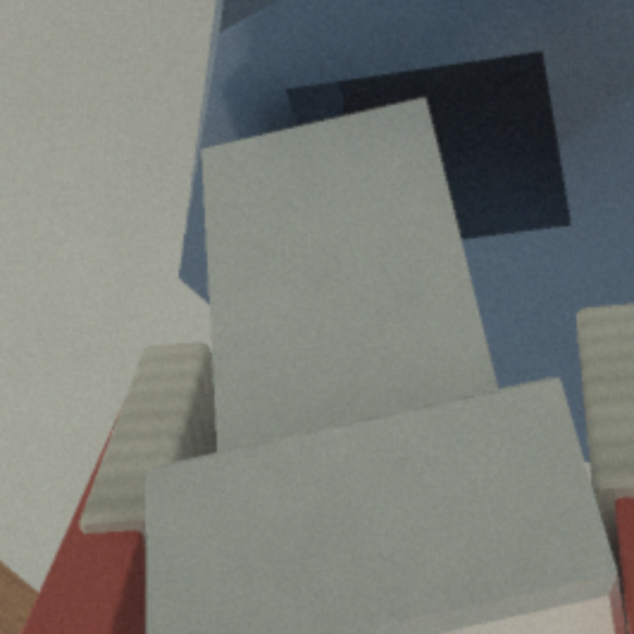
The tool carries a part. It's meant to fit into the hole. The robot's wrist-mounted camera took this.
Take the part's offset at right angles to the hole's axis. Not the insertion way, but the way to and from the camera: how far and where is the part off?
2.4 mm too far from the camera
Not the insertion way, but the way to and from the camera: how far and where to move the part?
2.4 mm closer to the camera
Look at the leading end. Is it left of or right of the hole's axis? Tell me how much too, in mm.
Left, 11.7 mm
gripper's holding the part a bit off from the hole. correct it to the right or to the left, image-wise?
to the right
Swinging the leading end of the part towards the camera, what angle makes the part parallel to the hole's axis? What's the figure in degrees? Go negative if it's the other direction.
1.9
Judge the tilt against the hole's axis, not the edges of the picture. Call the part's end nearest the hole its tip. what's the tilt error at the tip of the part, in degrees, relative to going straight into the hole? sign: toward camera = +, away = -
-1.9°
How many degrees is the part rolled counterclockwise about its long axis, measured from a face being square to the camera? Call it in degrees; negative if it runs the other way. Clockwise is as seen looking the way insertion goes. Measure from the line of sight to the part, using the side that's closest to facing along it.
5.1
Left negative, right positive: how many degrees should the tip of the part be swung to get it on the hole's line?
7.7°
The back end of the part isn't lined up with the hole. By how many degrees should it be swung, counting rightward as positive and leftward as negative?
-7.7°
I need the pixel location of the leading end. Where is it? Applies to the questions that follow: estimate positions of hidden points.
[334, 194]
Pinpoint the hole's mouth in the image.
[434, 160]
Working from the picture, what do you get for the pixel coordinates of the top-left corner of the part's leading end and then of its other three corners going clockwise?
[214, 146], [414, 100], [445, 237], [261, 279]
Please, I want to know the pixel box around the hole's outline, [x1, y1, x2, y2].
[285, 50, 571, 255]
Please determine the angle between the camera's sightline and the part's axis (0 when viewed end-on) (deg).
45.5°
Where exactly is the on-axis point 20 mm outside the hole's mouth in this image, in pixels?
[441, 297]
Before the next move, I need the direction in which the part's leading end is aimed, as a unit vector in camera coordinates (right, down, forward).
[-0.12, -0.60, 0.79]
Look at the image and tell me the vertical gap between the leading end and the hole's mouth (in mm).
3.0 mm
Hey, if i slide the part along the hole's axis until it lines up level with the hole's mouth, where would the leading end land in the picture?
[335, 175]
